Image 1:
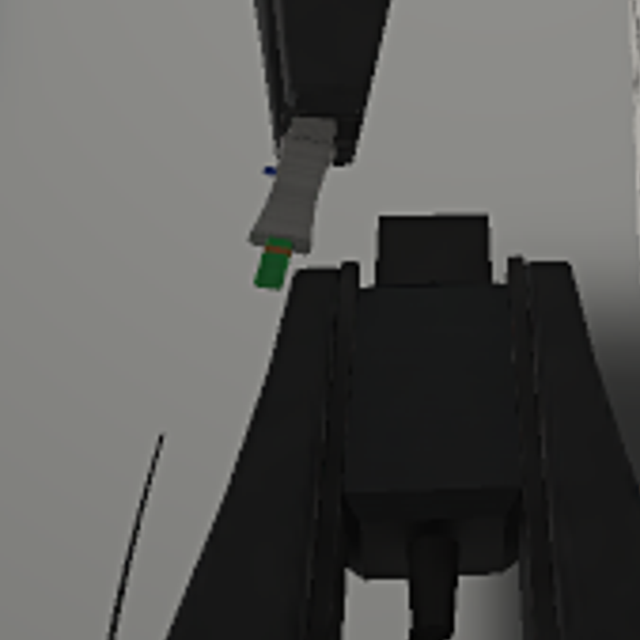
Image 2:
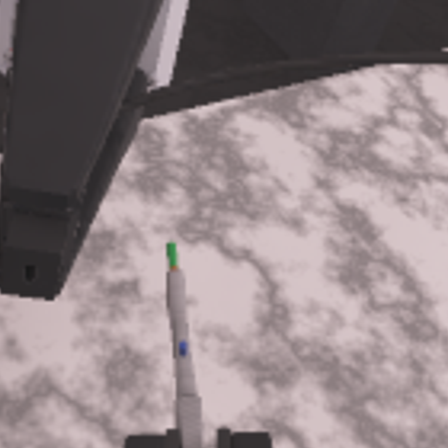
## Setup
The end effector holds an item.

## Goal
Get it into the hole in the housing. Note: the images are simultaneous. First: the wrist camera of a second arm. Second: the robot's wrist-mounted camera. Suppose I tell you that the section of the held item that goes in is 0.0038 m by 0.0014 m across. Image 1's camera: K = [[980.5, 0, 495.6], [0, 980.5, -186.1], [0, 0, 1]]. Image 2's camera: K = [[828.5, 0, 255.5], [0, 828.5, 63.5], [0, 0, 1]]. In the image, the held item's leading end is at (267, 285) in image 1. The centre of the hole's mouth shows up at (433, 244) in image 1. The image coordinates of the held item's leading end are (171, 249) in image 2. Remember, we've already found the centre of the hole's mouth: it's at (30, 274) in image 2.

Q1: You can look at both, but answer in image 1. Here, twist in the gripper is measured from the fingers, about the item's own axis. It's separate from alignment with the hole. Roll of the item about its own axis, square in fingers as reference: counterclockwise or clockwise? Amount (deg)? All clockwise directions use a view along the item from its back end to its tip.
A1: Unclear from this view: probably between 30° clockwise and 4° counterclockwise. I'd look again from closer, or from another side.

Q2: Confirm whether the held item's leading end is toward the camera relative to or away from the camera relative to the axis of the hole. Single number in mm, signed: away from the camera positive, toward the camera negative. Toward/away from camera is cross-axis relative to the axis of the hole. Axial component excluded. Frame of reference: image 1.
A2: +23.4

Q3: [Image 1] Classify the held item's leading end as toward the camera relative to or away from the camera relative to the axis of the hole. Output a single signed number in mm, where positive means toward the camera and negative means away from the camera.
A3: -23.4

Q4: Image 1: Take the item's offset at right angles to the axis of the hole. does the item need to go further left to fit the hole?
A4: no

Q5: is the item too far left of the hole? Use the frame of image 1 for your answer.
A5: yes

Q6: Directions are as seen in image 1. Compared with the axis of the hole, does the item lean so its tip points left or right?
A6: Left

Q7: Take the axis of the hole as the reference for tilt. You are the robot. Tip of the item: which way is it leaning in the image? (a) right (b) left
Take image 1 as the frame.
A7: b

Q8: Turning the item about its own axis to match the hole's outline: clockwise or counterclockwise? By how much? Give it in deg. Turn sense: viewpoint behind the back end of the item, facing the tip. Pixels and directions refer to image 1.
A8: Hard to tell from this view: somewhere between 29° clockwise and 5° counterclockwise. I'd look again from closer, or from another side.

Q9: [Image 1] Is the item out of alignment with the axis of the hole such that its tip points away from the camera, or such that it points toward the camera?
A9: Toward

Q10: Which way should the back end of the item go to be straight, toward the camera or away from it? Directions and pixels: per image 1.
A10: Toward the camera, by 8°.
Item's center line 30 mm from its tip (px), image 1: (311, 133)
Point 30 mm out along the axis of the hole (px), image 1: (434, 56)
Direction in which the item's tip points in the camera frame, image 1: [-0.02, 0.36, -0.93]
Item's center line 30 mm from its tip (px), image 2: (190, 438)
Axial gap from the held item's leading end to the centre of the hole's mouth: 10.8 mm
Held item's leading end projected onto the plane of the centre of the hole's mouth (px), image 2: (174, 201)
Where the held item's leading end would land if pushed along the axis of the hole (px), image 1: (254, 365)

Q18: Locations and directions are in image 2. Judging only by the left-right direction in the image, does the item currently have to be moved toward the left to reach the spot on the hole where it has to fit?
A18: Yes

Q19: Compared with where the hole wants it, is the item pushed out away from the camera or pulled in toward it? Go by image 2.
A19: Pulled in

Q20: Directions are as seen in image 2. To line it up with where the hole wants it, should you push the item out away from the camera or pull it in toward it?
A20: Push out
